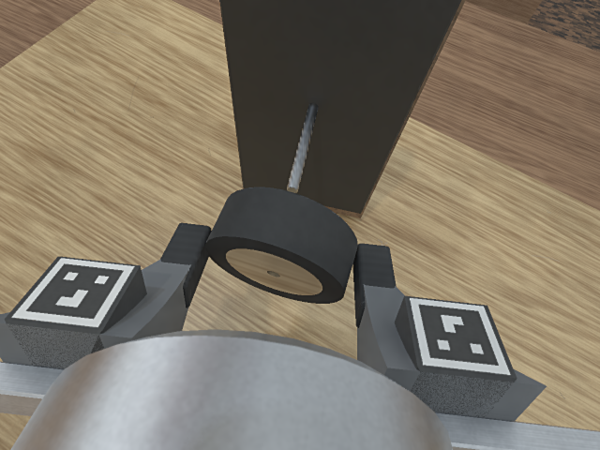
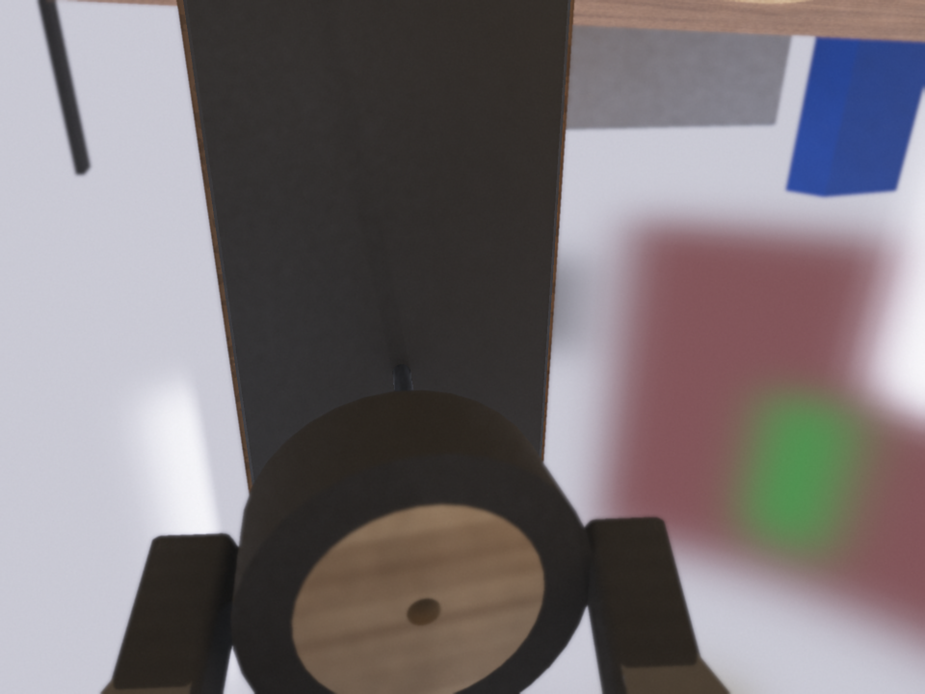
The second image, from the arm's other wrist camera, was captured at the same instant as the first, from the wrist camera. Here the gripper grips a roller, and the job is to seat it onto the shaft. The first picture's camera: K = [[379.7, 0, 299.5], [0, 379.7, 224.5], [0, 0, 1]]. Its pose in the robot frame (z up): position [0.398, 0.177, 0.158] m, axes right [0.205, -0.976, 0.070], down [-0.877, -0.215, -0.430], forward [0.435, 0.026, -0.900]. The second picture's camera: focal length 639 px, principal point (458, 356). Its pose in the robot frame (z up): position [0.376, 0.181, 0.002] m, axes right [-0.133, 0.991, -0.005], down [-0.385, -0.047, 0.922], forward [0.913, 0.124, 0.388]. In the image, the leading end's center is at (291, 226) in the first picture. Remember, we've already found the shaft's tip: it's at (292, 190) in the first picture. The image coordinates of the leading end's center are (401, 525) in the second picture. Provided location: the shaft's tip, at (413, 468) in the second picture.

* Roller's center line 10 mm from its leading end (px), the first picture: (280, 256)
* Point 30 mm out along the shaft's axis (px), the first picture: (269, 280)
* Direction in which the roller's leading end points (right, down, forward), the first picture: [0.31, -0.84, 0.44]
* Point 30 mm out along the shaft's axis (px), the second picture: (432, 618)
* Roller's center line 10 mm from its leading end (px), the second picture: (415, 577)
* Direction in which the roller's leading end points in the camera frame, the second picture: [-0.24, -0.39, 0.89]
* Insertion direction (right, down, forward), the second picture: [-0.13, -0.39, 0.91]
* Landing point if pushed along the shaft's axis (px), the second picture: (397, 473)
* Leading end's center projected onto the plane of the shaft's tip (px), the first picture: (299, 191)
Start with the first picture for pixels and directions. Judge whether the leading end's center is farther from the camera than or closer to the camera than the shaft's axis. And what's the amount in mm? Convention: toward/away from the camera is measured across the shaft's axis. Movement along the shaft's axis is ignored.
0.9 mm closer
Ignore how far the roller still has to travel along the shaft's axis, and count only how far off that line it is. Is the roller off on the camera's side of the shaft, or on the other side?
the camera's side
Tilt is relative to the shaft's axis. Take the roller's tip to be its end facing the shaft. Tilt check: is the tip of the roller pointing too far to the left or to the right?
right
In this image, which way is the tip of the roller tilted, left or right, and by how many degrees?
Right, 6.3 degrees
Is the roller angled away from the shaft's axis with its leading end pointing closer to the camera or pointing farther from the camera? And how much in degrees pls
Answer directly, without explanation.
0.1° farther
